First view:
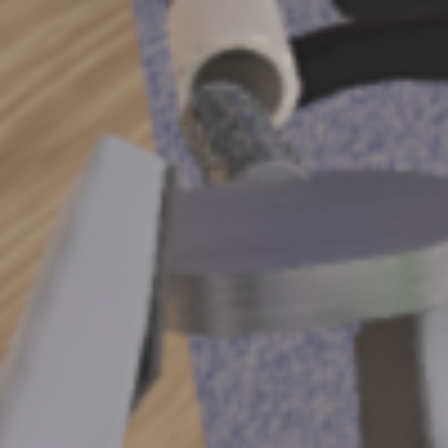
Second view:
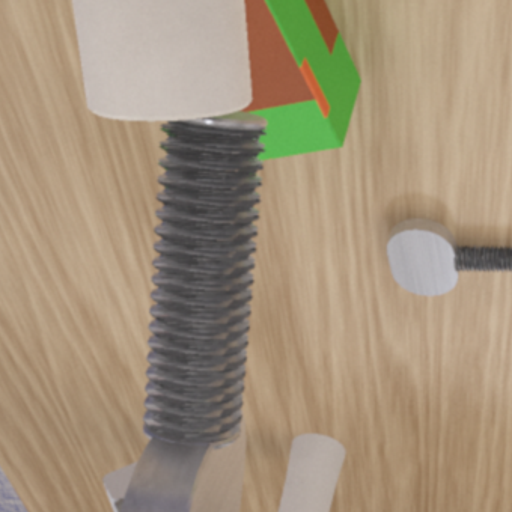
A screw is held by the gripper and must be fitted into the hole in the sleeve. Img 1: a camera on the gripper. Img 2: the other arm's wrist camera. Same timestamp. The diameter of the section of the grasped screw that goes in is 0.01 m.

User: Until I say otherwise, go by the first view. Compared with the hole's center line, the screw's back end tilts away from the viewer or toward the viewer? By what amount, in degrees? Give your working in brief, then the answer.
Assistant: If it were straight, the screw would be seen about 25° from end-on
It's seen about 18° from end-on
Its back end leans 25 - 18 = 7° toward the viewer, so its tip points away from the viewer
Answer: Toward, 7°

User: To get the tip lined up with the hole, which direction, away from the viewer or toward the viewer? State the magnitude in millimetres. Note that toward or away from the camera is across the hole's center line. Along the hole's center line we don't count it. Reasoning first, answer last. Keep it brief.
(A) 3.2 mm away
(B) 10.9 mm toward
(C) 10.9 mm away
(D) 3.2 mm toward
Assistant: The first view: tip at (219, 122), hole at (237, 91)
The second view: tip at (215, 112), hole at (171, 106)
Let g be the gap along the axis, d the offset away from the first view's camera, and s the offset to the right in the first view
s ≈ -2.7 mm
In the first view it looks 3.2 mm out along the axis: 0.4 g + 0.91 d + 0.02 s = 3.2
In the second view it looks 0.7 mm out along the axis: 0.99 g + 0.06 d + 0.16 s = 0.7
Solving: g = 1.0 mm, d = 3.2 mm
Answer: D

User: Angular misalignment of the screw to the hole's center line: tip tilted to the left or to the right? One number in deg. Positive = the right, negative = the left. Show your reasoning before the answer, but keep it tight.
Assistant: Tip at (219, 122)
50 mm back along its center line: (313, 271)
If it were straight, that would be at (257, 349)
The difference has a component of 68.7 px to the right
At about 11.17 px/mm, that's 68.7 / 11.17 = 6.2 mm
Its back end leans asin(6.2 / 50) = 7° that way, so its tip points to the left
Answer: -7

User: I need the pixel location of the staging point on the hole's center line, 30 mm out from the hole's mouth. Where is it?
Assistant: (260, 208)

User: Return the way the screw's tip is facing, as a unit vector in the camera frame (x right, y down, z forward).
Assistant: [-0.19, -0.15, 0.97]

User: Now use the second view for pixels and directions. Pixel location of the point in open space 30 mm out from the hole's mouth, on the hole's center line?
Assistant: (204, 404)

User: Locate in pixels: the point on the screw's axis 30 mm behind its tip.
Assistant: (193, 412)

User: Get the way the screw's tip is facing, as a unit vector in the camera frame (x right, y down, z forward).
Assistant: [0.14, -0.94, -0.30]

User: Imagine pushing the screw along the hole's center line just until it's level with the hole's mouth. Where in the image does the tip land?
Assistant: (214, 101)

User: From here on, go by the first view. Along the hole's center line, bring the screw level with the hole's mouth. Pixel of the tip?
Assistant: (219, 118)

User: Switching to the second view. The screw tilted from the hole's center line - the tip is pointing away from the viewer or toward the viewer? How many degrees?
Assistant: Away, 4°

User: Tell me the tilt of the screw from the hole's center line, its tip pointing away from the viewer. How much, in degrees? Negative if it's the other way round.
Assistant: 4

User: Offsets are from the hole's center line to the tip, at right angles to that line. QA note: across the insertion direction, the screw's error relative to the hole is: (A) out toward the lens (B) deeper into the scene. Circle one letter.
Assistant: B

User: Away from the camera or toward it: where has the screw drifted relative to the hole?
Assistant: Away from it
